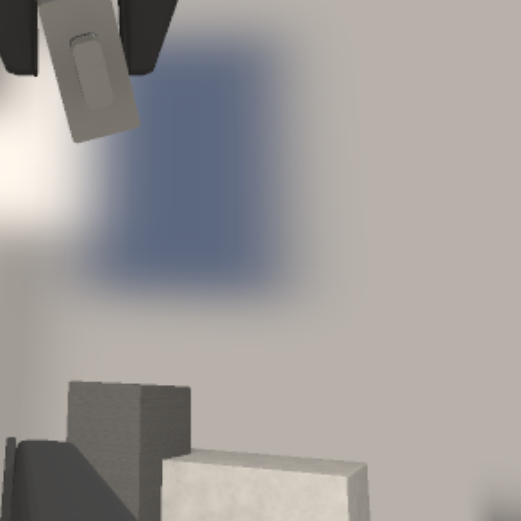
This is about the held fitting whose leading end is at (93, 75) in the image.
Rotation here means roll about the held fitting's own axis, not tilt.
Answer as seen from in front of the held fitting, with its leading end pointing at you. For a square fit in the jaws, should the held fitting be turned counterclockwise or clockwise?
clockwise
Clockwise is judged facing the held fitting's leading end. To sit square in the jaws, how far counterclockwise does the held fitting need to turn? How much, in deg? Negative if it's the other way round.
-15
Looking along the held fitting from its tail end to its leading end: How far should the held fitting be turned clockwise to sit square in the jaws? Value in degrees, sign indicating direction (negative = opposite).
-15
